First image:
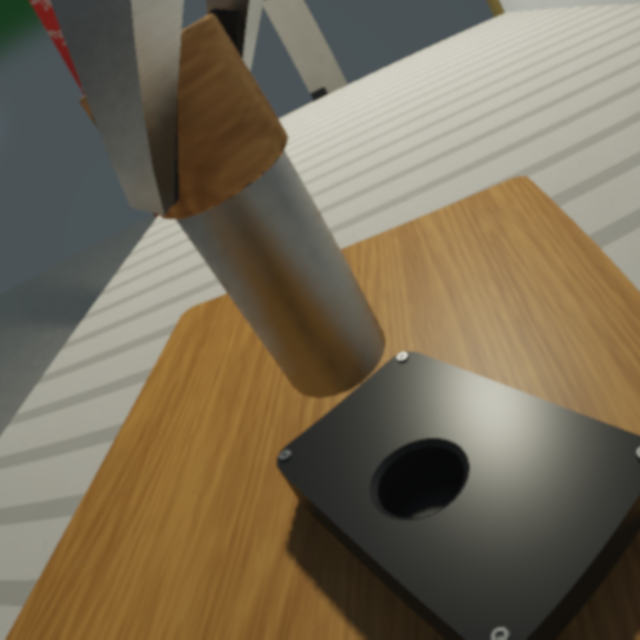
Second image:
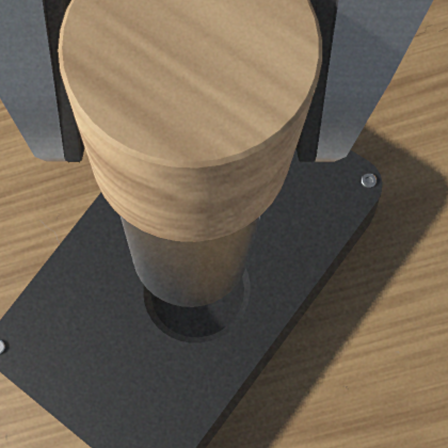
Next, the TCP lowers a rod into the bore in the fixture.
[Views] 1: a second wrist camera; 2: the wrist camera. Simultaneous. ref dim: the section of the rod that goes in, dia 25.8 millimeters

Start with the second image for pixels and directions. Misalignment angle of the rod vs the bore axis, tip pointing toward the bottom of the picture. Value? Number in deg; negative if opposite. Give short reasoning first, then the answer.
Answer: Tip at (190, 252)
50 mm back along its center line: (190, 162)
If it were straight, that would be at (144, 166)
The difference has a component of 3.4 px toward the top of the picture
At about 5.94 px/mm, that's 3.4 / 5.94 = 0.6 mm
Its tail end leans asin(0.6 / 50) = 1° that way, so its tip points toward the bottom of the picture
Final answer: 1

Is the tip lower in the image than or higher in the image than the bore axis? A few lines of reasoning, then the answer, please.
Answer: Tip at (190, 252), bore at (196, 289)
Gap along the axis ≈ 54.9 mm
Pushed straight in, it lands at (216, 302)
Its miss has a component of 14.0 px toward the bottom of the picture
Scale that way ≈ 3.28 px/mm
Offset = 14.0 / 3.28 = 4.3 mm
Final answer: lower

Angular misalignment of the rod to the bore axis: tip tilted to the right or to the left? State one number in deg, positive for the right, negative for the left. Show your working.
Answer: Tip at (190, 252)
50 mm back along its center line: (190, 162)
If it were straight, that would be at (144, 166)
The difference has a component of 45.0 px to the right
At about 6.28 px/mm, that's 45.0 / 6.28 = 7.2 mm
Its tail end leans asin(7.2 / 50) = 8° that way, so its tip points to the left
Final answer: -8

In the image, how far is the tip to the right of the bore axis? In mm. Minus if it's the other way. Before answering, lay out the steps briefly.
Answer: Tip at (190, 252), bore at (196, 289)
Gap along the axis ≈ 54.9 mm
Pushed straight in, it lands at (216, 302)
Its miss has a component of 20.6 px to the right
Scale that way ≈ 3.33 px/mm
Offset = 20.6 / 3.33 = 6.2 mm
Final answer: 6.2

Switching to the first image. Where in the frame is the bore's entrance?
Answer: (418, 477)

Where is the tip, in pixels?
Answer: (339, 361)

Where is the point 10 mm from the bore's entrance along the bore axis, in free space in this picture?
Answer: (410, 457)

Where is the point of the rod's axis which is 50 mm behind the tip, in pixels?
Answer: (237, 195)

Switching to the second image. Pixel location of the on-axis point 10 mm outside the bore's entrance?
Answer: (191, 281)

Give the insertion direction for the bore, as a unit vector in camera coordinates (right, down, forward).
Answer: [0.14, 0.24, 0.96]

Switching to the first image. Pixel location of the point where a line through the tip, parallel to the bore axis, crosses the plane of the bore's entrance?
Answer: (402, 493)

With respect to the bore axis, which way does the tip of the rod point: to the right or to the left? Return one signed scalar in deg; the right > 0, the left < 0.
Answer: 3

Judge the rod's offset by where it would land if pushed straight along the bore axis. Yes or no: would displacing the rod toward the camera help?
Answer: No

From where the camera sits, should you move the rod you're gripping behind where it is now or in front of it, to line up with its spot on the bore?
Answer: Behind

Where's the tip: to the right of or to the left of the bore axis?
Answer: left

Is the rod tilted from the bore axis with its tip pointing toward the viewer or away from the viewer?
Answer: away

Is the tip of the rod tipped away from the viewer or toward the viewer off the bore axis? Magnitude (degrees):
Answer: away, 8°
